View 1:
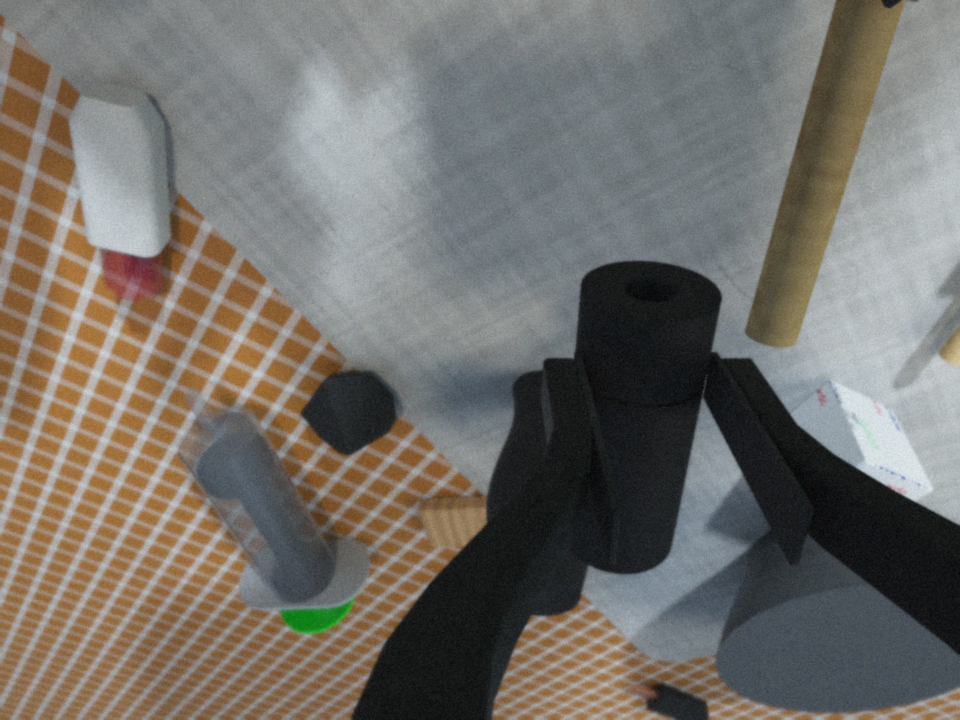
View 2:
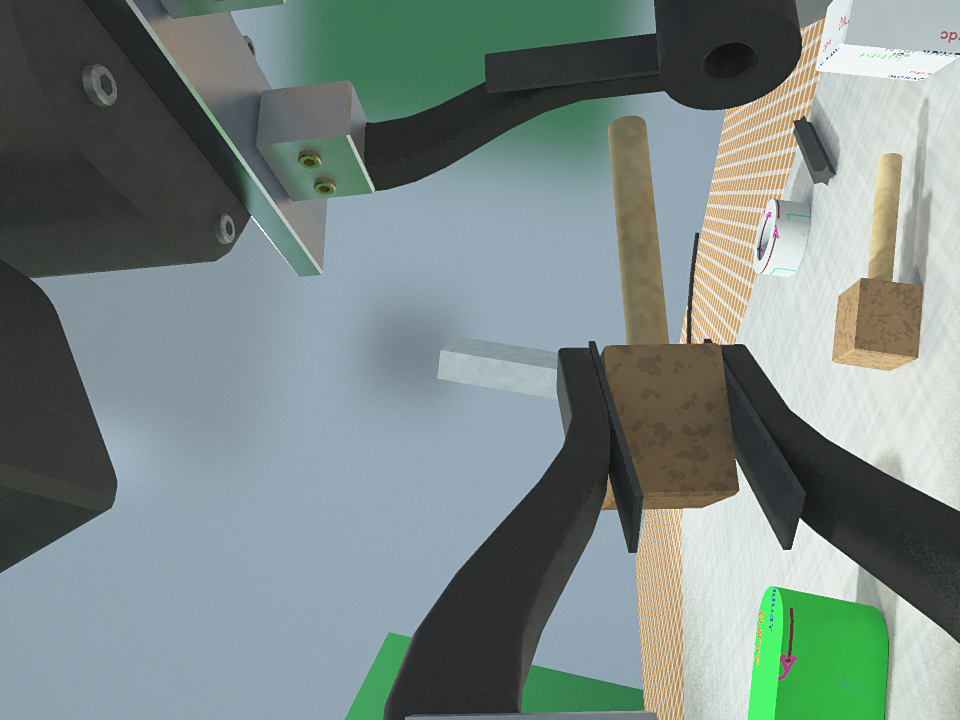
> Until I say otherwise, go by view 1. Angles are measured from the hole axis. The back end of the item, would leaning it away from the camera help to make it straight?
No
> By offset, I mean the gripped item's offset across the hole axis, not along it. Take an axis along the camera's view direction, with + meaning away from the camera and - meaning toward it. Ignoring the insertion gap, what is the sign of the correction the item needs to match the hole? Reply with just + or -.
+
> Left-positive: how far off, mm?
-15.5 mm
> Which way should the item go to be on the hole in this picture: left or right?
left
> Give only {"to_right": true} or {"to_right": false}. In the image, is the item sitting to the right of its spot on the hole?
{"to_right": true}
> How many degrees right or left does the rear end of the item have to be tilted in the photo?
2° left.
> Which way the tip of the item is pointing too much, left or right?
It points too much to the left.
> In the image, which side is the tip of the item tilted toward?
Left
